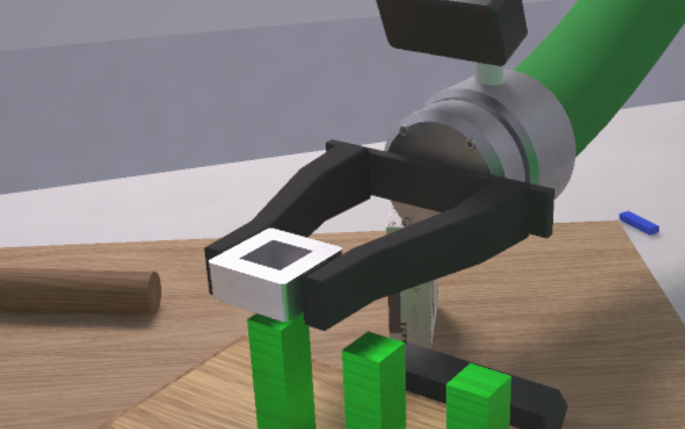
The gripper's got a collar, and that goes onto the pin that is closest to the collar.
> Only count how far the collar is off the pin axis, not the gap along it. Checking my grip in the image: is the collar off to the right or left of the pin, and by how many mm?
Right, 1.3 mm
